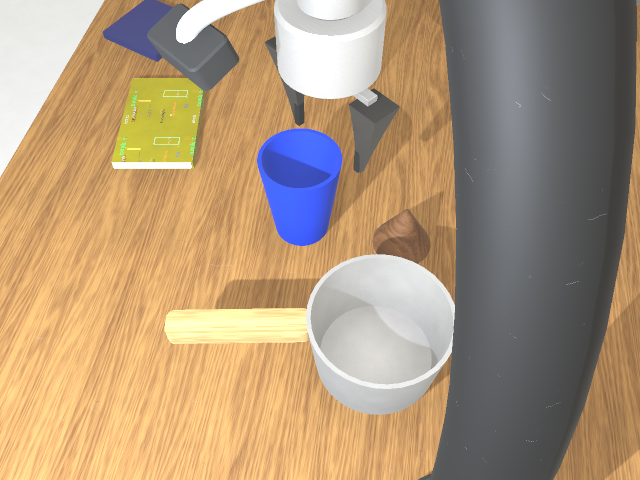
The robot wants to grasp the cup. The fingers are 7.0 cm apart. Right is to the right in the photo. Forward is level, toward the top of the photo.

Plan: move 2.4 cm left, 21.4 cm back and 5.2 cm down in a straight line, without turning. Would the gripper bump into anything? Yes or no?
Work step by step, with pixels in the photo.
Path of the gripper's tip: [328, 145] to [297, 400]
Height above the table: 8.7 cm to 3.5 cm
After 1.0 cm, a finger hits the cup at [297, 128].
Answer: Yes
